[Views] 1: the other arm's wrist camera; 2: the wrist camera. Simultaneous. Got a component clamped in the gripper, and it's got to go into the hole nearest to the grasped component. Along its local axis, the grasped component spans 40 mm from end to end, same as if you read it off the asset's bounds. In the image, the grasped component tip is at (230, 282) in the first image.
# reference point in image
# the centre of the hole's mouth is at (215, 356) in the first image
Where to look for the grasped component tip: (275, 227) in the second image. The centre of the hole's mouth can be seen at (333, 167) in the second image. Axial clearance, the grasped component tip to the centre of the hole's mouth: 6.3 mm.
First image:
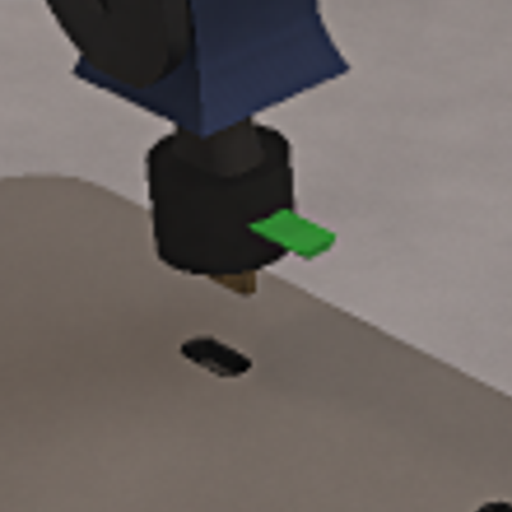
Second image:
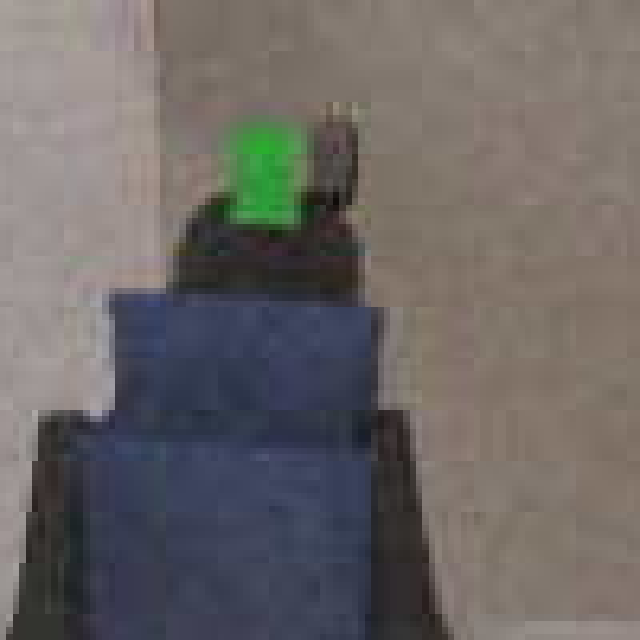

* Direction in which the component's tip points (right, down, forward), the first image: [0.13, 0.79, 0.60]
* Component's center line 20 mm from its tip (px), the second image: (252, 377)
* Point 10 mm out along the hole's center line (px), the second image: (337, 234)
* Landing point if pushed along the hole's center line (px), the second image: (275, 185)
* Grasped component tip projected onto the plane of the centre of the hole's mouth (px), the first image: (239, 329)
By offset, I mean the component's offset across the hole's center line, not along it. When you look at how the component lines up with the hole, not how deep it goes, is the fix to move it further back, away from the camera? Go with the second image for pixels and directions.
No
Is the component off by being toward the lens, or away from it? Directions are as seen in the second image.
Away from the lens, 1.7 mm.
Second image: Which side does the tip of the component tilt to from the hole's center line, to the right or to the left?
Right
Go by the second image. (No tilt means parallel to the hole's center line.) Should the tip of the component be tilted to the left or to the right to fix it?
The tip should be tilted to the left.
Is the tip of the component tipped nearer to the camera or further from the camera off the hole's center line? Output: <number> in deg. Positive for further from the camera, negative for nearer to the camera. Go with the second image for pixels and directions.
1
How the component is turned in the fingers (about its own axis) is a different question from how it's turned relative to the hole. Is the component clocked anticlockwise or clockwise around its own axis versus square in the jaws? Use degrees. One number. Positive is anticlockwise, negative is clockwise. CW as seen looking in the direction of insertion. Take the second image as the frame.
0
